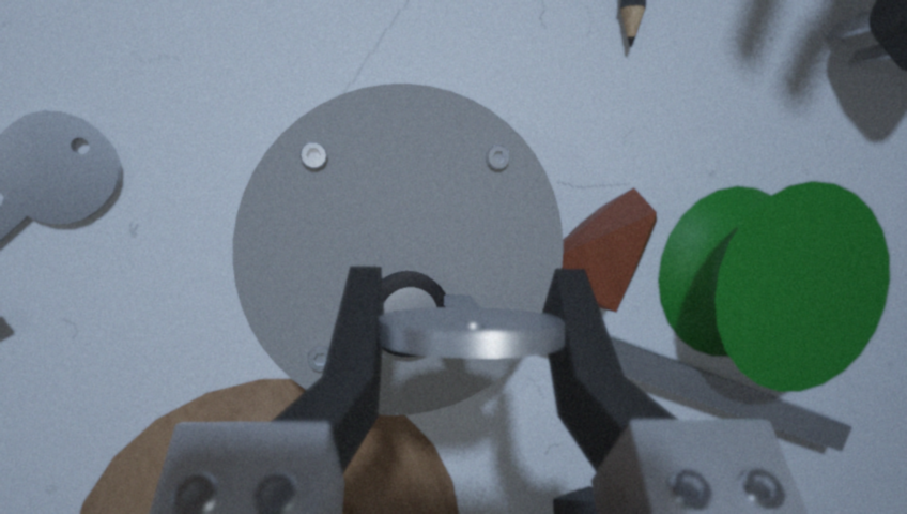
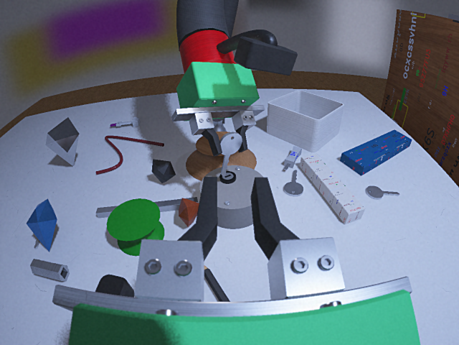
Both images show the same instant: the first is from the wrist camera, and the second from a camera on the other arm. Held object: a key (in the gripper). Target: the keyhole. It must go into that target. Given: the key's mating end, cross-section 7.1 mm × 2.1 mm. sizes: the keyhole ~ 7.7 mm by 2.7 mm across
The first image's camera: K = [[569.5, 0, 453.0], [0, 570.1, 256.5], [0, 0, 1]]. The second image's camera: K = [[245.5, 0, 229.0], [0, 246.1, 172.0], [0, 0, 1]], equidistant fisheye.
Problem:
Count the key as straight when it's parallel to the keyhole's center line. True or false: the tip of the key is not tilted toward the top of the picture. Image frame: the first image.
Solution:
True
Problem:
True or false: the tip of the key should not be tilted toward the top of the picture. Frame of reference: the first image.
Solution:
False
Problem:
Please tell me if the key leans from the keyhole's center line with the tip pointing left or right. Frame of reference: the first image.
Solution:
right
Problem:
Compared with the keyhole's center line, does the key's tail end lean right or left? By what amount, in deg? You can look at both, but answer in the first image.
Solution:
11° left
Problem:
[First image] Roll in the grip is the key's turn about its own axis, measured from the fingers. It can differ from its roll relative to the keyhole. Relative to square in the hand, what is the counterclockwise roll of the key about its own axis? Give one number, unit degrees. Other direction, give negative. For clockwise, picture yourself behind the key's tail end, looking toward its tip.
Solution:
0
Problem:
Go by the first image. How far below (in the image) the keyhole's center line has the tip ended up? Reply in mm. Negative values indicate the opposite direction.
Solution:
-5
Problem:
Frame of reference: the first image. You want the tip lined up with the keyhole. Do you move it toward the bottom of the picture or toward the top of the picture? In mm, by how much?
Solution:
5 mm down
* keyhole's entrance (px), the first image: (409, 315)
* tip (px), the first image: (452, 299)
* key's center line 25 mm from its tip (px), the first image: (461, 313)
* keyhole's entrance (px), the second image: (227, 176)
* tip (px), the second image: (223, 175)
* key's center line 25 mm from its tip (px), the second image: (227, 157)
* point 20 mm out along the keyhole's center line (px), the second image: (227, 162)
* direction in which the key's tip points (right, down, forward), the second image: [-0.18, 0.79, 0.59]
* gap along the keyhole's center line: 7 mm
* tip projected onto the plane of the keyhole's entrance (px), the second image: (223, 180)
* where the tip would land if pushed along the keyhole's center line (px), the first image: (444, 292)
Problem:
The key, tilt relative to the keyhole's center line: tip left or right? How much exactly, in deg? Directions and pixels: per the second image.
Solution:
13° left
